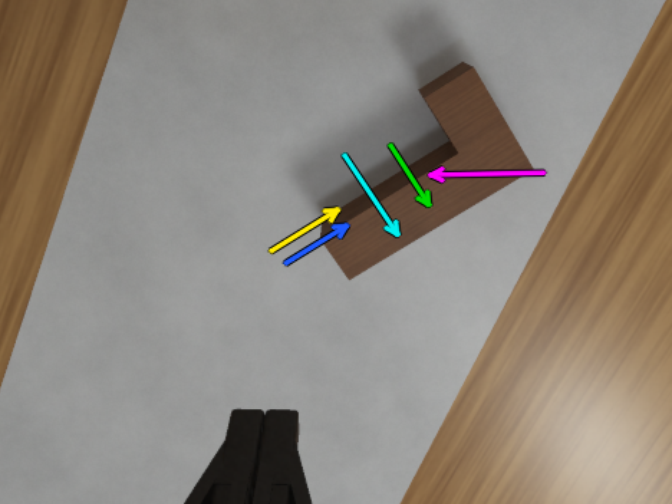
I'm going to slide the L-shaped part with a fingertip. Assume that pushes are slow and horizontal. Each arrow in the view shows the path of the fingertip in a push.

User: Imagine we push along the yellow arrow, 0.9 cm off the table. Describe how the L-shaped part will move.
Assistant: It slides along with almost no turn.
